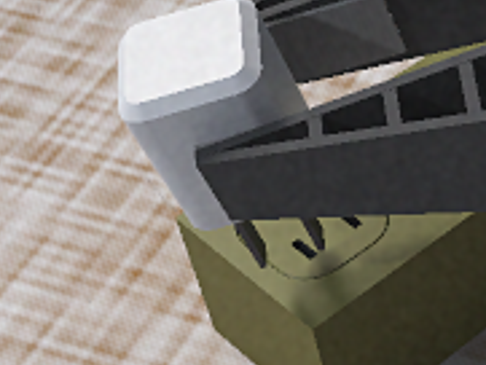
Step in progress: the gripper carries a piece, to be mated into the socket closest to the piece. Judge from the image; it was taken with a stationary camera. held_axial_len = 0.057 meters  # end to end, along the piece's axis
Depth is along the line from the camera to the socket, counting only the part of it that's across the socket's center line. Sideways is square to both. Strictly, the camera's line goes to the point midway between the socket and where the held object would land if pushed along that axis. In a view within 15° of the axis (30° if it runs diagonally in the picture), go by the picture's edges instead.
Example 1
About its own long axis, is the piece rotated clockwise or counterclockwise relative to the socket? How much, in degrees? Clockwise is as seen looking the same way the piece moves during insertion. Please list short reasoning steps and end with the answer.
Across its leading end, its midline runs from (259, 241) to (322, 222)
Matched to the socket, that would run from (266, 253) to (315, 210)
So it's rolled about 34° clockwise
Final answer: 34° clockwise
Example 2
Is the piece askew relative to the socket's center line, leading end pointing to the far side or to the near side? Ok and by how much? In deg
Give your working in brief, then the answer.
If it were straight, the piece would be seen about 45° from end-on
It's seen about 45° from end-on
Its tail end leans 45 - 45 = 0°
Final answer: 0°
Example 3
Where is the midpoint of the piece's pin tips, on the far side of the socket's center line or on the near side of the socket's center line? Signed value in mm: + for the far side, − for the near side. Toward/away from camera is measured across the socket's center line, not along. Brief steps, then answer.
Leading end at (291, 231), socket at (312, 222)
Gap along the axis ≈ 10.1 mm
Pushed straight in, it lands at (299, 262)
Its miss has a component of 35.9 px to the near side
Scale that way ≈ 3.2 px/mm
Offset = 35.9 / 3.2 = 11.2 mm
Final answer: -11.2
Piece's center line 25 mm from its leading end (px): (246, 156)
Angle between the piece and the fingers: 90°
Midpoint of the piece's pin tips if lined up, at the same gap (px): (304, 191)
